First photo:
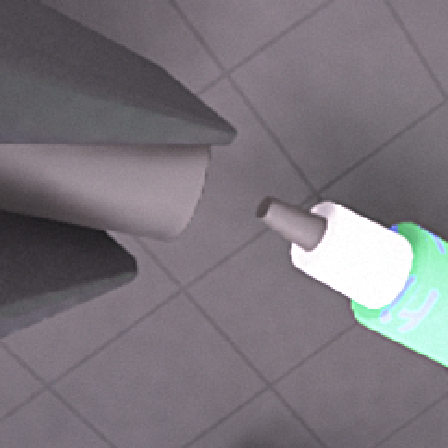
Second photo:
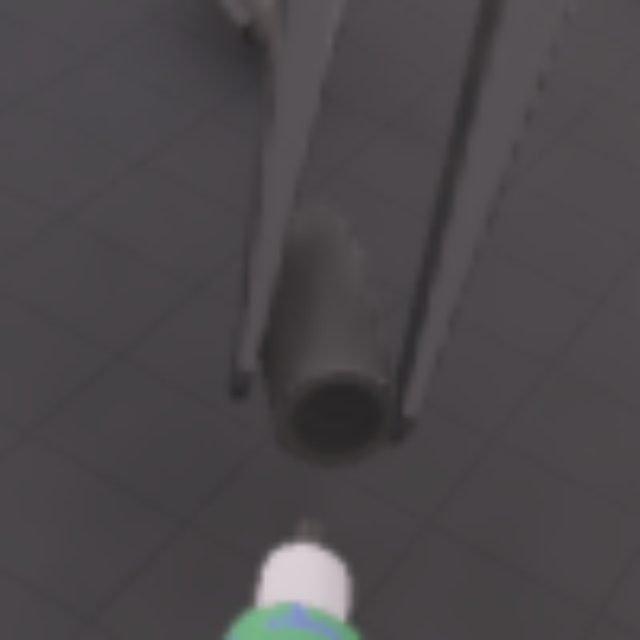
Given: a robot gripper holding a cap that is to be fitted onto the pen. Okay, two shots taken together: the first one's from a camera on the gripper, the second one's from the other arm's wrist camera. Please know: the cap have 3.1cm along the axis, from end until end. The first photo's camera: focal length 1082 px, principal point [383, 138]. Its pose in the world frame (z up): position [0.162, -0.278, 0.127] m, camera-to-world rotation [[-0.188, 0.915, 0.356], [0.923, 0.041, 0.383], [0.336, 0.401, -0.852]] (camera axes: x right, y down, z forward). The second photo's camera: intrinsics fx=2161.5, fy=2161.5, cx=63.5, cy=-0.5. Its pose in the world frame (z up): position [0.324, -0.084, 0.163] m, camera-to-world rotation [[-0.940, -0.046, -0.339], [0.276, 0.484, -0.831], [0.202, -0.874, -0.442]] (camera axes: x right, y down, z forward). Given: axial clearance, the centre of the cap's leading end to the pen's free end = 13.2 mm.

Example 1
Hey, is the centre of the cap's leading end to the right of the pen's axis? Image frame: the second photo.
yes
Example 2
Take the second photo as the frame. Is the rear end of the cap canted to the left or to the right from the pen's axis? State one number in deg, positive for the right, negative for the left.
-13
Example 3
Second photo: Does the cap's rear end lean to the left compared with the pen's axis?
yes
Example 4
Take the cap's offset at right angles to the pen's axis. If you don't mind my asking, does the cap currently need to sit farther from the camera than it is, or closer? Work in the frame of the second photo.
farther
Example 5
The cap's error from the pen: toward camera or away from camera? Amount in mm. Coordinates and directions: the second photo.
Toward camera, 6 mm.
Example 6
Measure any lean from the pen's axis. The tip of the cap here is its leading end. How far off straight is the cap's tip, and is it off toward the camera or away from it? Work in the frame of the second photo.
5°, away from the camera
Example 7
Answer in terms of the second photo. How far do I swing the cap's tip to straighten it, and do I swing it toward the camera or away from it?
5°, toward the camera
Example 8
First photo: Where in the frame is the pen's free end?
[264, 207]
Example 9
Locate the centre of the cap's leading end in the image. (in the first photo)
[182, 176]
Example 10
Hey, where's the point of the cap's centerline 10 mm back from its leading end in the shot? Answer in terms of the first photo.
[92, 155]
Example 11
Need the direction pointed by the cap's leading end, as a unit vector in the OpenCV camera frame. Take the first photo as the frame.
[0.84, 0.23, 0.50]
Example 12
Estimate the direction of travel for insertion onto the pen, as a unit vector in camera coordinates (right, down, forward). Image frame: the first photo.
[0.74, 0.45, 0.50]
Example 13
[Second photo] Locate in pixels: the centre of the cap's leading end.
[338, 419]
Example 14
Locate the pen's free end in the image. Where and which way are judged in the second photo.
[311, 532]
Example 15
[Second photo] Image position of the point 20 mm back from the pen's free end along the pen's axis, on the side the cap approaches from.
[325, 423]
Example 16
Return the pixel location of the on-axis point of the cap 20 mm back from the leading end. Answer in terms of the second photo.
[312, 307]
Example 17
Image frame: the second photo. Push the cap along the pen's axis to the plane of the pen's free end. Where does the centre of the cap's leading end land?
[329, 492]
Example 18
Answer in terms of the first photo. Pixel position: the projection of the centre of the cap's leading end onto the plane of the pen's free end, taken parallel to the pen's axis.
[278, 226]
